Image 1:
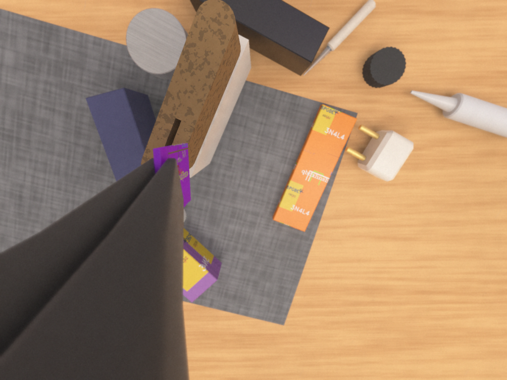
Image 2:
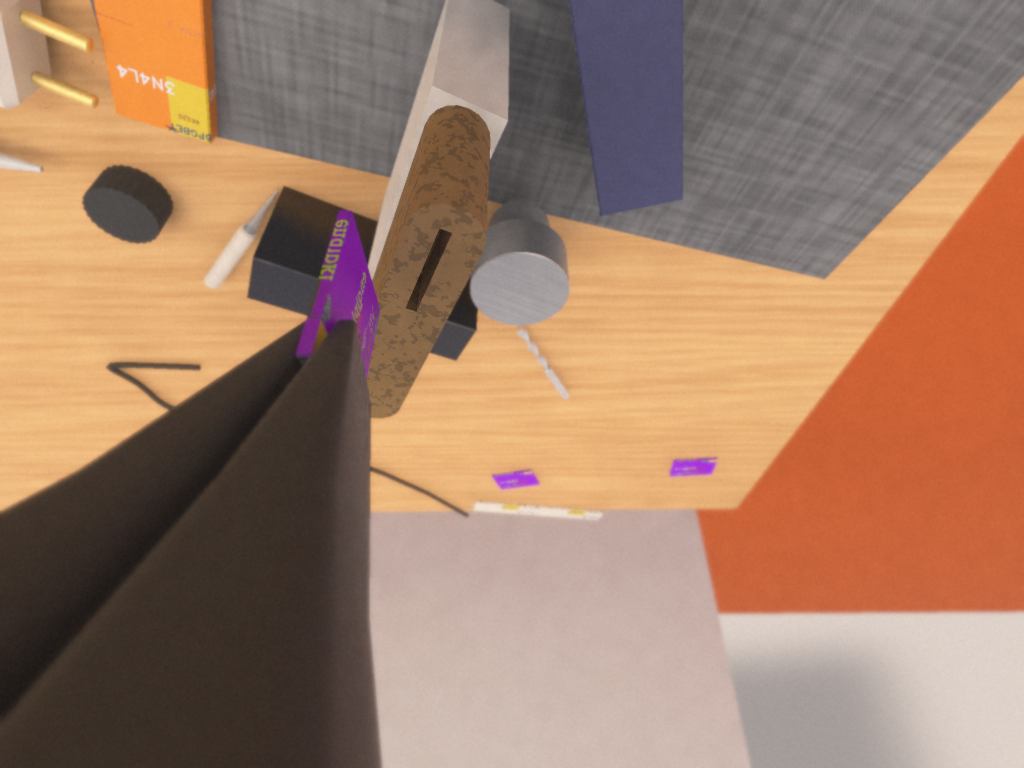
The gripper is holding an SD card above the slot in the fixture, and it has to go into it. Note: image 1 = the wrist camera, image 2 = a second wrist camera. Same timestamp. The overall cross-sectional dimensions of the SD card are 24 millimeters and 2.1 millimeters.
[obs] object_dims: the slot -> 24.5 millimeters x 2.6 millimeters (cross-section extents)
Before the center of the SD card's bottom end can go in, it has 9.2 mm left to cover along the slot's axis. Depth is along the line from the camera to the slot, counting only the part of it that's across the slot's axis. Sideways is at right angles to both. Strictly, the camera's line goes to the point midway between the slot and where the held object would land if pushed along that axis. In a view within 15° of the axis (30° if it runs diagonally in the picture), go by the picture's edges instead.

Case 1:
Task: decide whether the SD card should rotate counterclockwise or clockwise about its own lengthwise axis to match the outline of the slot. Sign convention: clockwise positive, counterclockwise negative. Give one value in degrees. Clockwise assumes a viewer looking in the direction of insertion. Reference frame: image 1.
25
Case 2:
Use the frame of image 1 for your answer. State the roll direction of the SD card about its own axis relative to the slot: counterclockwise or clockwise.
counterclockwise
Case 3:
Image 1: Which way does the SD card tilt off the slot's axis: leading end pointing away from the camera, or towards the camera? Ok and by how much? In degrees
0°
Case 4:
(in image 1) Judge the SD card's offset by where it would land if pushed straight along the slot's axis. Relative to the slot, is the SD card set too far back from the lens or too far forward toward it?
Too far forward toward the lens, 6 mm.
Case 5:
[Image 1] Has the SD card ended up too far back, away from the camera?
No
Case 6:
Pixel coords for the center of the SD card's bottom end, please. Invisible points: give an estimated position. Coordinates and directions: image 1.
(187, 172)
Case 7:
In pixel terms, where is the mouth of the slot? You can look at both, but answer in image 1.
(168, 145)
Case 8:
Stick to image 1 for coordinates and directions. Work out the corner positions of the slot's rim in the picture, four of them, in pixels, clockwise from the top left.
(175, 118), (181, 120), (161, 171), (155, 168)
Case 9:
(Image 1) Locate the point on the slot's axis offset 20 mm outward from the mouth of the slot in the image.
(150, 148)
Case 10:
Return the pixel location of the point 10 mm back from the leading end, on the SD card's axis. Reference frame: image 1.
(180, 176)
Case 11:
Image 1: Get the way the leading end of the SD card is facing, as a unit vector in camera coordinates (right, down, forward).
[0.01, -0.22, 0.98]
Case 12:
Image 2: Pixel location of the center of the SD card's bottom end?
(362, 264)
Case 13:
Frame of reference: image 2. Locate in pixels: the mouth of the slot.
(427, 273)
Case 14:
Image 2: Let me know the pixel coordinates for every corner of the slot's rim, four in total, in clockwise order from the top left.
(439, 228), (452, 233), (416, 311), (405, 308)
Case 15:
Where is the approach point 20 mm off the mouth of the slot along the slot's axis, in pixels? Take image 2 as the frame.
(417, 344)
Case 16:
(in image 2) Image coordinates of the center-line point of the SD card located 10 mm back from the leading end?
(352, 302)
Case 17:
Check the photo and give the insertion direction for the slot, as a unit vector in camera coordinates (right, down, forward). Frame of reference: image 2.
[0.00, -0.80, 0.60]
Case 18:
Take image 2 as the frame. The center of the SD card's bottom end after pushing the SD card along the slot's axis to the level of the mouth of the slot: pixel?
(369, 233)
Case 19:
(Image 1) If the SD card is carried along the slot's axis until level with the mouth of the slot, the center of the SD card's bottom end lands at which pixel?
(192, 169)
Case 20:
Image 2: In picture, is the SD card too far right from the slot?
No
